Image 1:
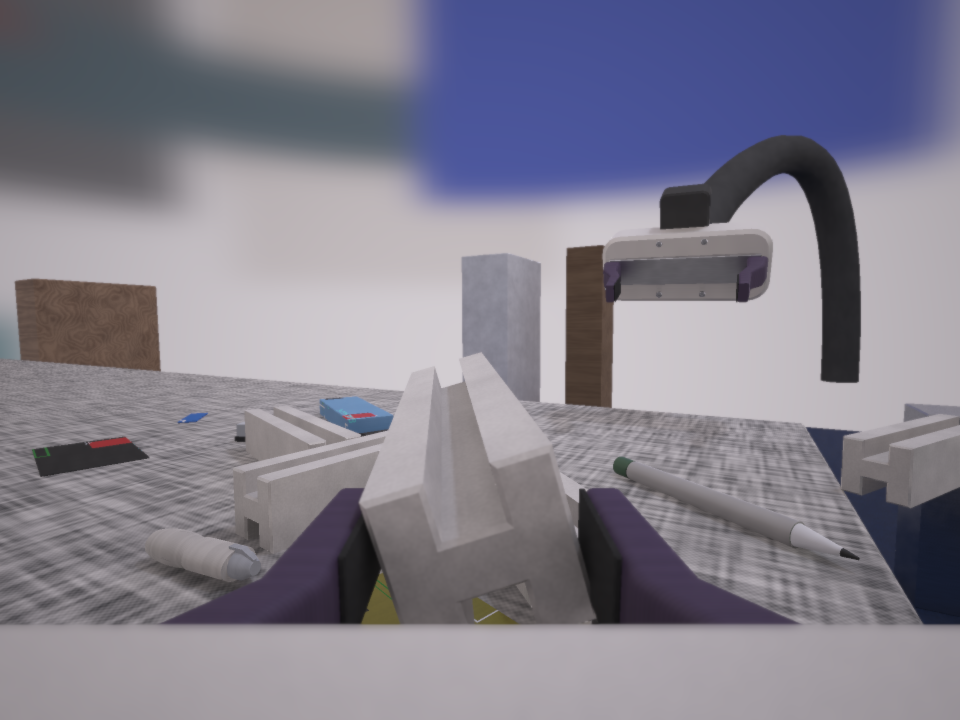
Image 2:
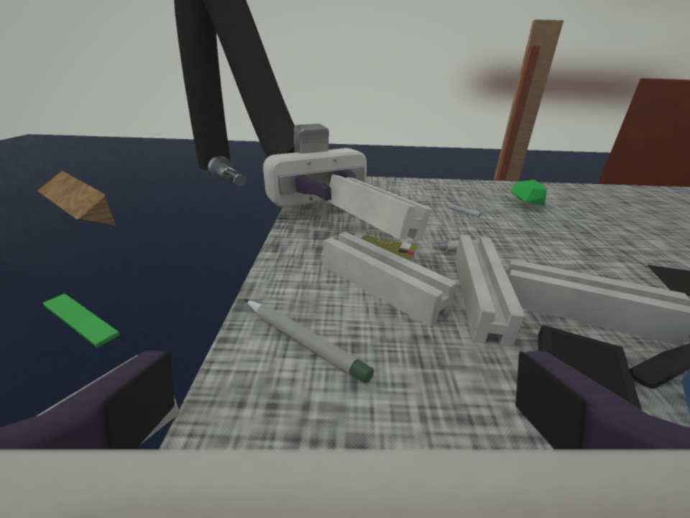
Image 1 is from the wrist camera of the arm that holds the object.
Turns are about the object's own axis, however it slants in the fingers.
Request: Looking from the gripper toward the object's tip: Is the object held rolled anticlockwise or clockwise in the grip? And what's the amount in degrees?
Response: 16 deg anticlockwise
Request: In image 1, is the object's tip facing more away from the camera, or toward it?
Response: Away
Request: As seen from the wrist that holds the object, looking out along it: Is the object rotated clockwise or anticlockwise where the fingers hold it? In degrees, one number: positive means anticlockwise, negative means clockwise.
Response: 16
